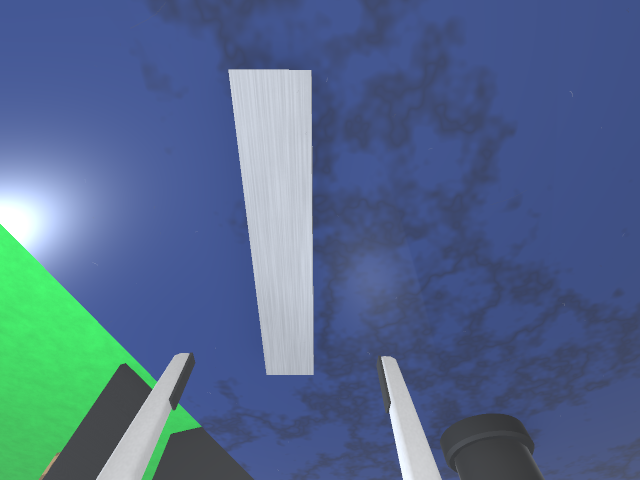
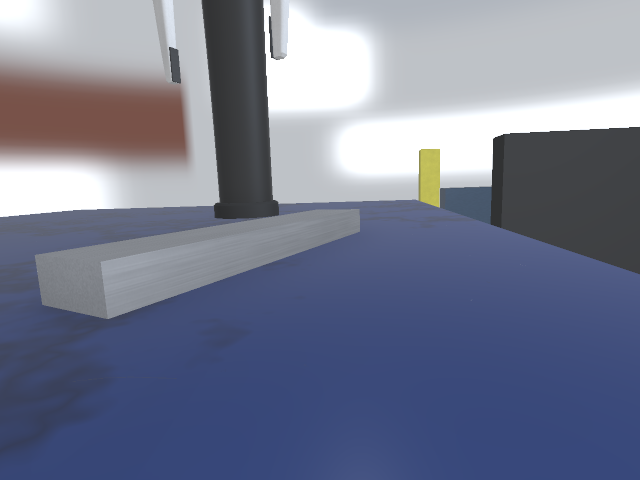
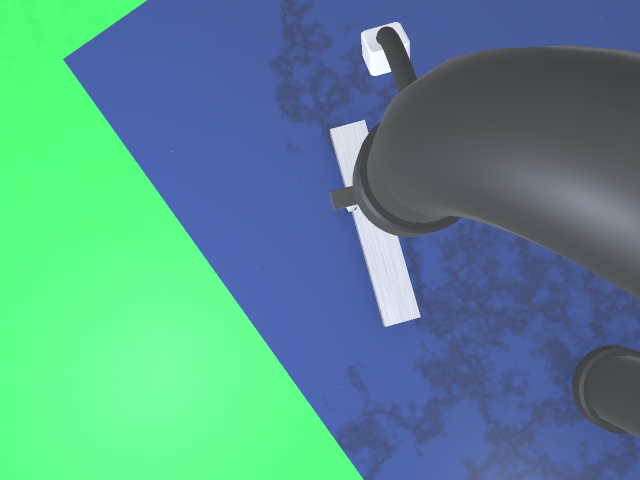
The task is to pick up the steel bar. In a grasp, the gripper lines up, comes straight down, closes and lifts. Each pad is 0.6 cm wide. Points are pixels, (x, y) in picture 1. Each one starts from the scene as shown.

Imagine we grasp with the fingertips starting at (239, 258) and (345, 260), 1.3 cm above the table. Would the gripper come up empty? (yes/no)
no

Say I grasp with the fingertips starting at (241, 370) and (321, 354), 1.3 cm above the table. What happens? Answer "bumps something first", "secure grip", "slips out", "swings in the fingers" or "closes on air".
swings in the fingers

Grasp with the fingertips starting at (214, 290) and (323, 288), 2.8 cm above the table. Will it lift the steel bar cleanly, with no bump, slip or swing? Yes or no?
No

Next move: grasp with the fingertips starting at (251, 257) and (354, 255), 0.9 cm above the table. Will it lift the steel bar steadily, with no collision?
Yes

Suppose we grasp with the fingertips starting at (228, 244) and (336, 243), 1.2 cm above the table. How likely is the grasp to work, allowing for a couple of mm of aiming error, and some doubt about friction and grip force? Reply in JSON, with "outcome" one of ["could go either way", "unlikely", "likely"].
{"outcome": "could go either way"}

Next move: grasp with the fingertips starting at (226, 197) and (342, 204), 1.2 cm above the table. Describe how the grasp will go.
It swings in the fingers, since they grip too far from its center of mass.
